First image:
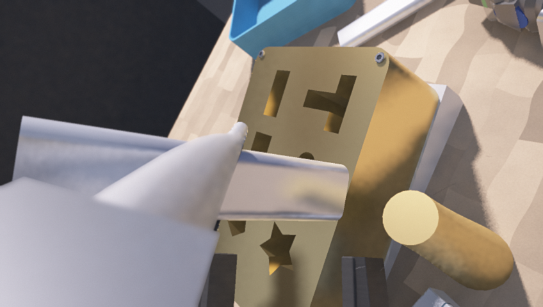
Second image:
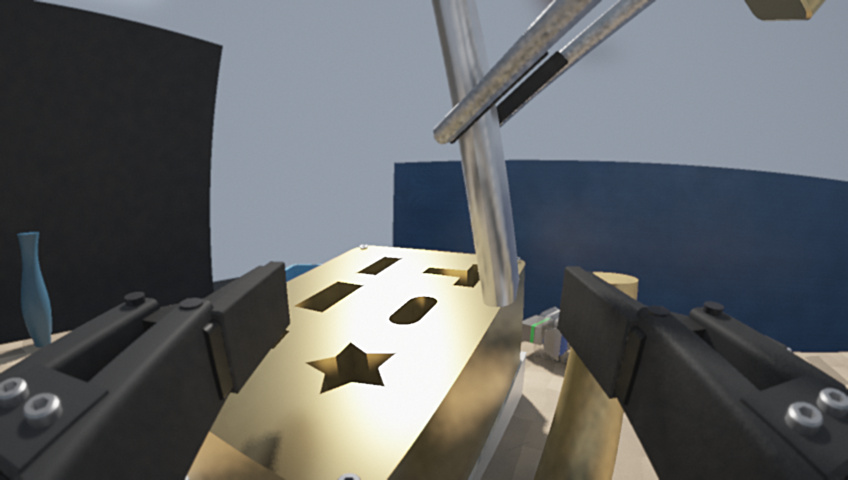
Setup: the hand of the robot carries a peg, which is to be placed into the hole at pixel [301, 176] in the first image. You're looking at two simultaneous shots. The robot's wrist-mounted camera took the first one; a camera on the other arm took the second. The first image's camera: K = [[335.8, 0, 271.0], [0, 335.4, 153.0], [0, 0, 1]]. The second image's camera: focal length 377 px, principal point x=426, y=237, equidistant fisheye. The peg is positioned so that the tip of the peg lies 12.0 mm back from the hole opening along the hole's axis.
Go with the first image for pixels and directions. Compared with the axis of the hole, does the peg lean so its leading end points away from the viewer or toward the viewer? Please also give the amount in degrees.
6° toward
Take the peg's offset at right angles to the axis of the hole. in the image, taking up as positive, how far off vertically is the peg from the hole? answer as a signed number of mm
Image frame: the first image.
-4.4 mm
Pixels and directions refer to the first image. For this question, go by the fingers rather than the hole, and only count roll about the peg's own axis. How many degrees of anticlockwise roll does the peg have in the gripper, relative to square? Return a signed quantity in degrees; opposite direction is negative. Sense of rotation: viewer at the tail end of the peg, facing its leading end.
15
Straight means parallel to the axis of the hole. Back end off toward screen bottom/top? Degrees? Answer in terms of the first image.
Toward screen bottom, 4°
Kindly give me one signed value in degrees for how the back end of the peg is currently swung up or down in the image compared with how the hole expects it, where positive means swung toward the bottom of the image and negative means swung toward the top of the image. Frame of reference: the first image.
+4°
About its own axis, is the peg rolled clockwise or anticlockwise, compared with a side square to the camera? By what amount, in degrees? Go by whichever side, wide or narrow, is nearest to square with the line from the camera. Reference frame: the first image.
8° clockwise
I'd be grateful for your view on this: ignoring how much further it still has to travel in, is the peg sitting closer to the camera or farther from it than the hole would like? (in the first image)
closer
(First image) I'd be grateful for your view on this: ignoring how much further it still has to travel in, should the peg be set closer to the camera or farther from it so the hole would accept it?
farther
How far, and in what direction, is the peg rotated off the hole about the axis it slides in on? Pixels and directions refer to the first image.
7 degrees counterclockwise
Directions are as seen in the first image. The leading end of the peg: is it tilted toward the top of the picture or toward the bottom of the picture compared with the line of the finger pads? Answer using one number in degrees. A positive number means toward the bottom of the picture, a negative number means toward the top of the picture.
0
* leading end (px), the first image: x=336, y=192
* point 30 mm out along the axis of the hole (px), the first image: x=259, y=167
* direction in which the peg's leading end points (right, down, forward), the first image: [0.80, 0.12, 0.58]
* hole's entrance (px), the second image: x=414, y=309
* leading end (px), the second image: x=501, y=289
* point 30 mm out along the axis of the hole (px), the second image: x=408, y=232
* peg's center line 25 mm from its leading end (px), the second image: x=492, y=218
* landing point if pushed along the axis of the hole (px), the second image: x=501, y=320
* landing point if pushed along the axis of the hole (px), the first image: x=352, y=195
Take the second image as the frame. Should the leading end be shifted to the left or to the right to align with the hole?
left
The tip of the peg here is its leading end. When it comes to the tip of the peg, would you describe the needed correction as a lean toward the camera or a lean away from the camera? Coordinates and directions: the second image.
Toward
